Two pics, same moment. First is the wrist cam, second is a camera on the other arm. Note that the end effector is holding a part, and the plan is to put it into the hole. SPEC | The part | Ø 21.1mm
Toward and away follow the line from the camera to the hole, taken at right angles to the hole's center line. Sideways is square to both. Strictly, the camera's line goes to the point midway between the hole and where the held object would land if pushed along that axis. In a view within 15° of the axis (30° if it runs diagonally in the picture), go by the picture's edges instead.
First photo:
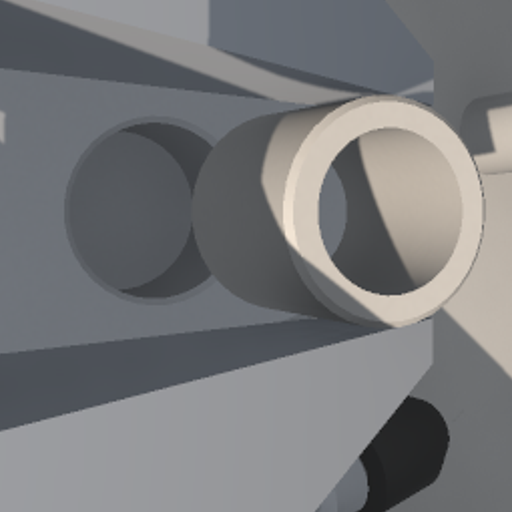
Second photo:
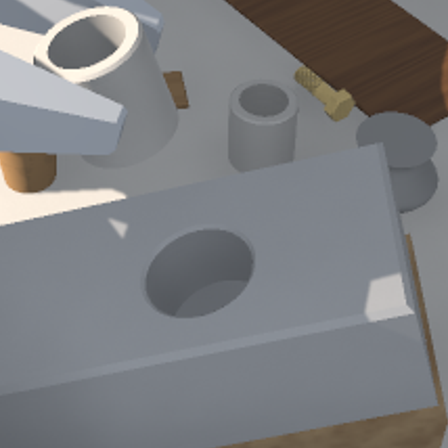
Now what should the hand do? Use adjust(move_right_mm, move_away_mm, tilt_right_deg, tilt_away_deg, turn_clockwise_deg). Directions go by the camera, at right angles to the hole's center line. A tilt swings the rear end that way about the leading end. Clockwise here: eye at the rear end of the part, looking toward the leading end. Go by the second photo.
adjust(1.0, -0.6, 0, 0, 0)
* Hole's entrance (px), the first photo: (159, 210)
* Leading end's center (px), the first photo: (285, 211)
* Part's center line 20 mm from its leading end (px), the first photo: (377, 211)
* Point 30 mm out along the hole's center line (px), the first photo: (241, 210)
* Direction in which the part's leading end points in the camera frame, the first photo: [-0.50, 0.02, 0.86]
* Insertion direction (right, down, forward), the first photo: [-0.50, 0.02, 0.86]
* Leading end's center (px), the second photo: (127, 129)
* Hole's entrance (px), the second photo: (197, 269)
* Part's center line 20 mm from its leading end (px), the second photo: (92, 53)
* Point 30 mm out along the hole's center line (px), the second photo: (156, 179)
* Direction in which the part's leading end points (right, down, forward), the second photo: [0.23, 0.66, 0.71]
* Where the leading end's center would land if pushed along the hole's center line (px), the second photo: (192, 269)
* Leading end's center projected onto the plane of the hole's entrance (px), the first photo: (151, 210)
